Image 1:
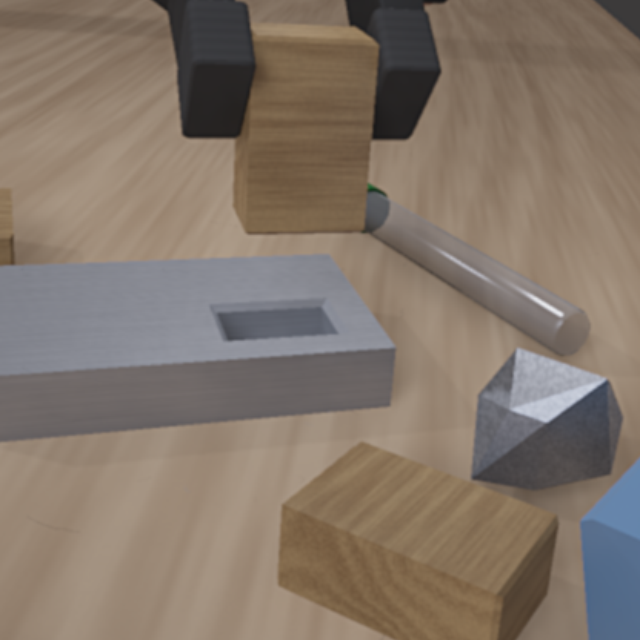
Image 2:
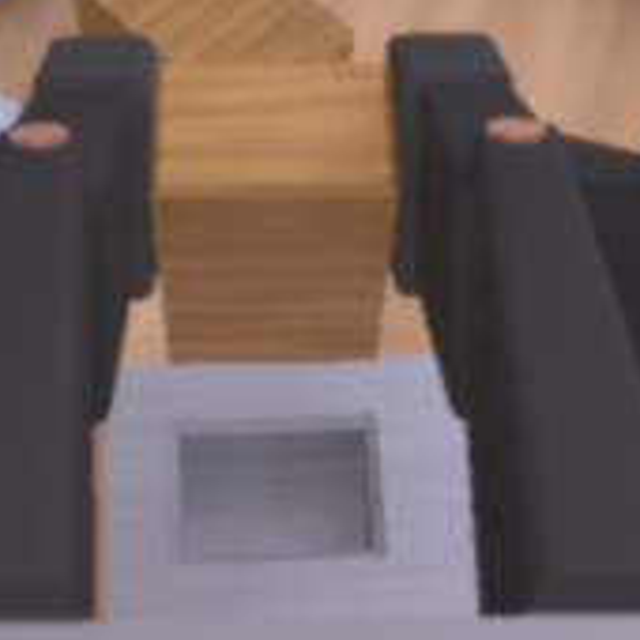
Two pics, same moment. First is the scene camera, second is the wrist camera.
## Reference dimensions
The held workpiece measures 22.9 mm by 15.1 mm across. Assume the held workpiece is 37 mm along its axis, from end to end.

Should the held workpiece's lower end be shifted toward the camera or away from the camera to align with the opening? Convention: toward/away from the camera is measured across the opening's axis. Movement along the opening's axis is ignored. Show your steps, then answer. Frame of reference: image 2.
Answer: Image 2: leading end at (271, 305), opening at (274, 486)
Image 1: leading end at (297, 221), opening at (278, 318)
Let g be the gap along the axis, d the offset away from image 2's camera, and s the offset to the right in image 2
s ≈ -0.5 mm
In image 2 it looks 20.2 mm out along the axis: 0.36 g + 0.93 d = 20.2
In image 1 it looks 19.0 mm out along the axis: 0.91 g - 0.41 d - 0.08 s = 19.0
Solving: g = 26.1 mm, d = 11.6 mm
Final answer: Toward

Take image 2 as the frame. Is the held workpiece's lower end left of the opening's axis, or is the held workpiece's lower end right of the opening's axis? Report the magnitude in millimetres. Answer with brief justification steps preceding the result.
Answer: Leading end at (271, 305), opening at (274, 486)
Gap along the axis ≈ 26.2 mm
Pushed straight in, it lands at (270, 400)
Its miss has a component of 4.1 px left
Scale that way ≈ 8.01 px/mm
Offset = 4.1 / 8.01 = 0.5 mm
Final answer: 0.5 mm left
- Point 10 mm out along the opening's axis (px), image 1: (280, 275)
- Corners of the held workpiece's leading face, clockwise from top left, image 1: (237, 211), (341, 210), (358, 232), (248, 235)
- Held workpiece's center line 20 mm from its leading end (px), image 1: (302, 122)
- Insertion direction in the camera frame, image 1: [-0.09, 0.94, 0.34]
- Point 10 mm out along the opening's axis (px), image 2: (274, 455)
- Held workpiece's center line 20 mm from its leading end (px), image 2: (272, 216)
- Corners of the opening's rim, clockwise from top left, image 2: (177, 430), (365, 423), (374, 545), (179, 552)
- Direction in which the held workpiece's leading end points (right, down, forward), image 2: [0.00, 0.52, 0.86]
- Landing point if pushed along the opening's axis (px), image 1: (290, 342)
